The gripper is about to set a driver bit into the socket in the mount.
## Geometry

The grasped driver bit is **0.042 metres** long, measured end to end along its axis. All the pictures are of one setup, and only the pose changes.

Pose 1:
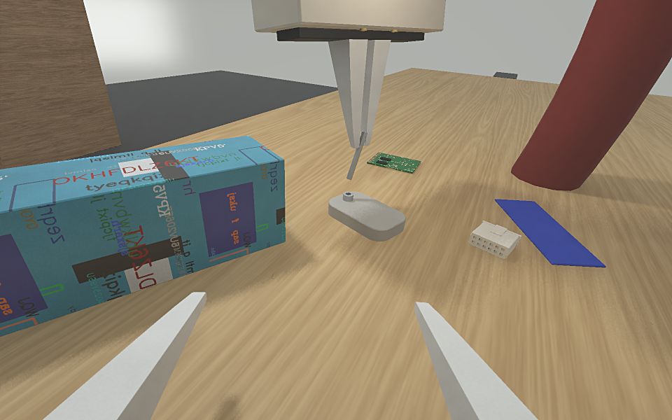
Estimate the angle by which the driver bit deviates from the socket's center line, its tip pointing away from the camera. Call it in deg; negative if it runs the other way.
-14
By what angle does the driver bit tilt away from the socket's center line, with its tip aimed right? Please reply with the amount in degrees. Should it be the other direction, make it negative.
-13
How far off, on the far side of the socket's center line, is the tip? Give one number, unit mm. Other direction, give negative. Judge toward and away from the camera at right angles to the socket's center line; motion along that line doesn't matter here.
3.5
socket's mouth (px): (348, 193)

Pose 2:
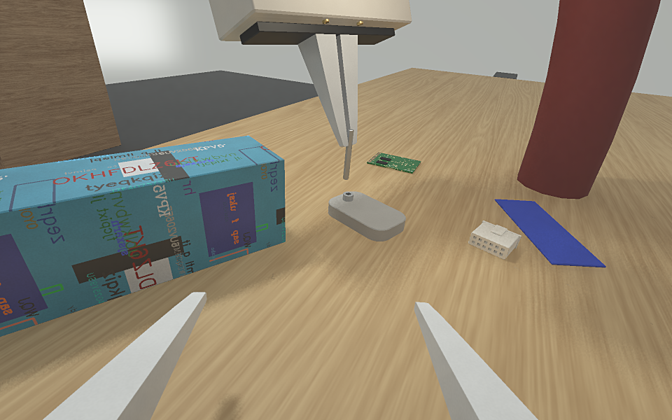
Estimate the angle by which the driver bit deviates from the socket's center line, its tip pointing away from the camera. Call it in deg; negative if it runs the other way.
-1
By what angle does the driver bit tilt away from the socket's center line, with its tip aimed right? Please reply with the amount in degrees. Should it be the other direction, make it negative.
-1
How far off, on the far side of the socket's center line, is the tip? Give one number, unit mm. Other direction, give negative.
-2.7
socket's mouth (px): (348, 193)

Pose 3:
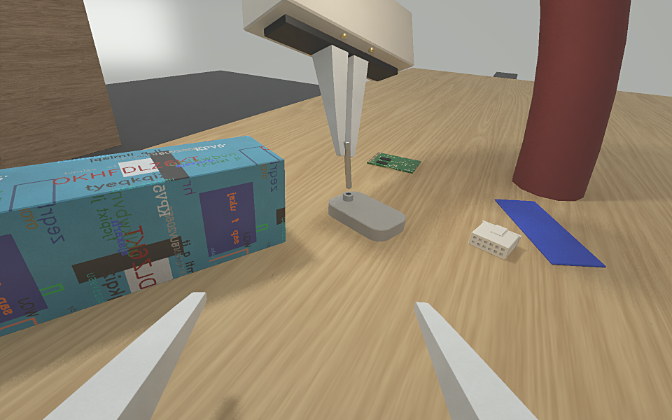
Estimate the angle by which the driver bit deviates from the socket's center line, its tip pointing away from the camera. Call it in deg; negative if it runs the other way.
3
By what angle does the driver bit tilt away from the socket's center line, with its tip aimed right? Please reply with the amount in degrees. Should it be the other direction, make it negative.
7
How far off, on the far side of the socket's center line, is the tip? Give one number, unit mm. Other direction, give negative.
-0.1
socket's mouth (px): (348, 193)

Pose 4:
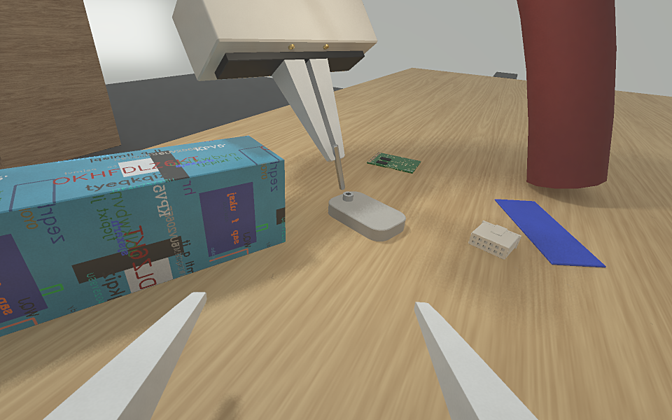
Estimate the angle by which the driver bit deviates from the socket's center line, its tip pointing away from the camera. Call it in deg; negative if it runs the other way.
11
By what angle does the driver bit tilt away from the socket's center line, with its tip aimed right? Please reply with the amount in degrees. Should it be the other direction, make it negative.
12
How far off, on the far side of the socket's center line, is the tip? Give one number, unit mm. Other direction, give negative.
-2.3
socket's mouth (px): (348, 193)

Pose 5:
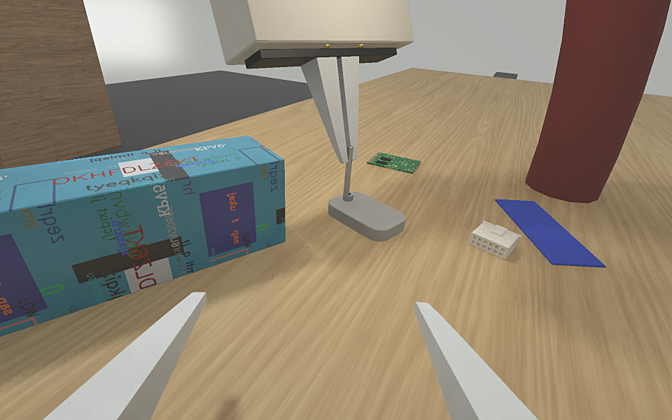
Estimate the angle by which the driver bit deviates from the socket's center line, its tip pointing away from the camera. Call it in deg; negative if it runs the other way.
-6
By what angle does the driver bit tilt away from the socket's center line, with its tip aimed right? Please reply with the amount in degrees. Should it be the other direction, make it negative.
0
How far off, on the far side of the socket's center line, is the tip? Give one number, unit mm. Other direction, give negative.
-1.7
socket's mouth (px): (348, 193)

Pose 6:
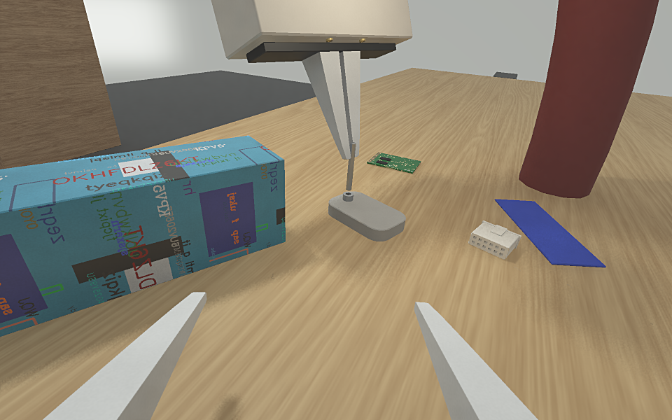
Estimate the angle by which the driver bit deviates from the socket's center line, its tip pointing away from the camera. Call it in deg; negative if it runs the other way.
0
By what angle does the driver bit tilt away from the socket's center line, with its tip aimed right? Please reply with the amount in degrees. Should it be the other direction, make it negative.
0
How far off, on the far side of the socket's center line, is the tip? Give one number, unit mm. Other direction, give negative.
0.0
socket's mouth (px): (348, 193)

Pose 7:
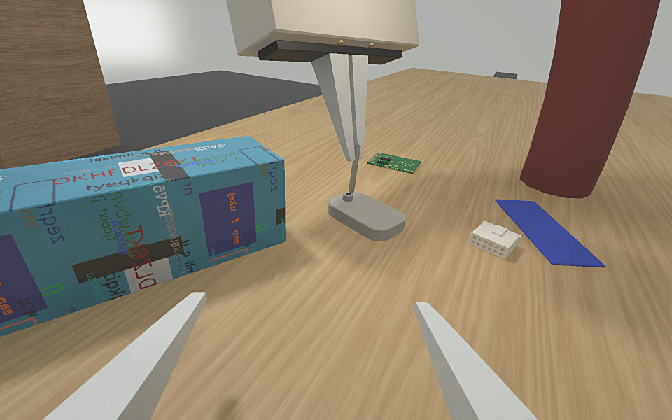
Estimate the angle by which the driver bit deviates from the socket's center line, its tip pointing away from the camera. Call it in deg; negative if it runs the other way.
-2
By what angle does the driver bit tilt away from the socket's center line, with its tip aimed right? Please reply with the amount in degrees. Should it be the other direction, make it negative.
-2
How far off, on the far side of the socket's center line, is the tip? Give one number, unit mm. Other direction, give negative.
0.6
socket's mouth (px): (348, 193)
